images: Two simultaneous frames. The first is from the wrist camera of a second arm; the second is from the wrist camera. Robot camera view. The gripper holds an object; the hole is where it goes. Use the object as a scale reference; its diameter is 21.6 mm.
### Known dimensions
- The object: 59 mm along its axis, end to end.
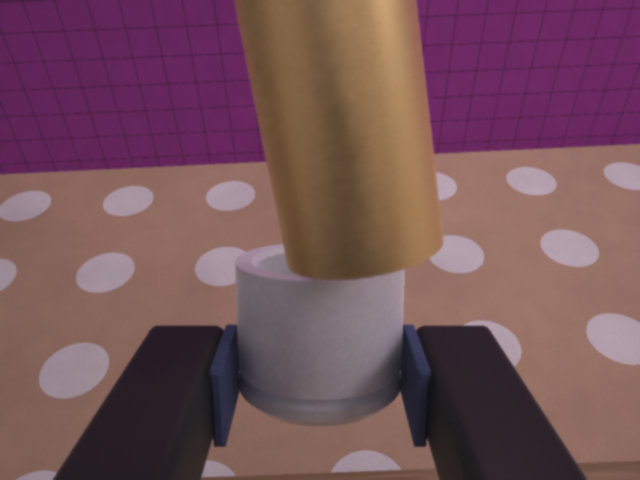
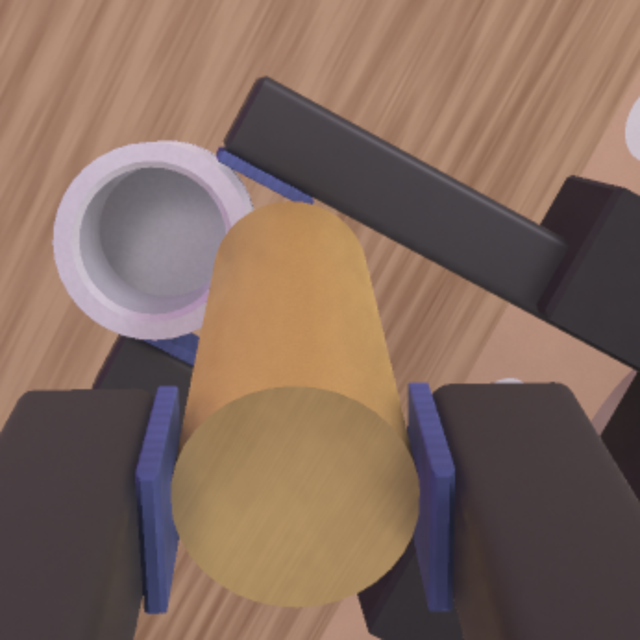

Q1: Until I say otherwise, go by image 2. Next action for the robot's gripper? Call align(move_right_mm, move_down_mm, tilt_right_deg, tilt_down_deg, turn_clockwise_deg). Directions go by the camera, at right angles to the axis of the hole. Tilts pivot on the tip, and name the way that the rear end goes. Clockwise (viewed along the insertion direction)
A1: align(-20.2, -4.0, 0, -11, 0)
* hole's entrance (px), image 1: (320, 258)
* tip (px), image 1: (364, 249)
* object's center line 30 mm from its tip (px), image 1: (327, 19)
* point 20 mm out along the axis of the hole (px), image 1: (320, 142)
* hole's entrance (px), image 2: (151, 241)
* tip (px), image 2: (290, 275)
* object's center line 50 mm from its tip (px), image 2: (293, 447)
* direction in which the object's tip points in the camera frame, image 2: [0.03, -0.27, 0.96]
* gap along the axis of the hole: 6.1 mm
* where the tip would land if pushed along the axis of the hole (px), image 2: (290, 269)
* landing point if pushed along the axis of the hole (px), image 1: (363, 291)
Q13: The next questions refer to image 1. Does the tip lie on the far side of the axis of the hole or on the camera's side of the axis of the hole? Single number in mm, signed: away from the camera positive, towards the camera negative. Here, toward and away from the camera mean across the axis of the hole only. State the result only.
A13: -19.5
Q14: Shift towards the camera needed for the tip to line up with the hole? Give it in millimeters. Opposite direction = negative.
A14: -19.5
